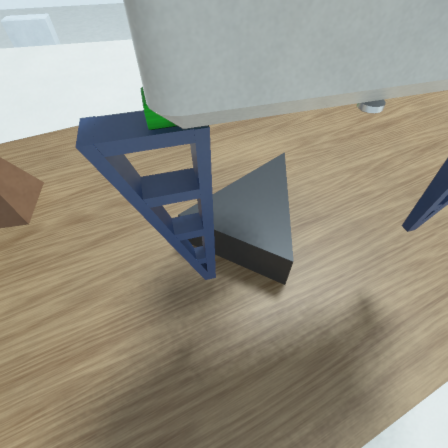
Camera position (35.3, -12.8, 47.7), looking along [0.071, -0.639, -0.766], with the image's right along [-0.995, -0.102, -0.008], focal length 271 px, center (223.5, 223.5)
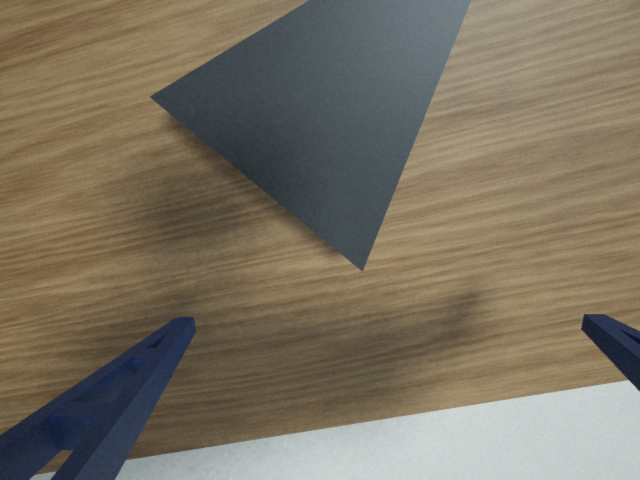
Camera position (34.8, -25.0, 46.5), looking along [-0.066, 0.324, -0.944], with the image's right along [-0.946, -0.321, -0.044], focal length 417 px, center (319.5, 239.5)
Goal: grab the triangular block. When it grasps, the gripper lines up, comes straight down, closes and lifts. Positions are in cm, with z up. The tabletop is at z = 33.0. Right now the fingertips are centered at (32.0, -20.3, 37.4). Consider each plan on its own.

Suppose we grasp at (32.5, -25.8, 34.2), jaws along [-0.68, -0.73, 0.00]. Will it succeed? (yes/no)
no

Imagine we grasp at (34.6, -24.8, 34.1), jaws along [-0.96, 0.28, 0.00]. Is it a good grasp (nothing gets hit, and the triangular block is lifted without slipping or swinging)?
Yes

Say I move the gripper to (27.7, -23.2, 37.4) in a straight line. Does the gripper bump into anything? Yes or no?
No
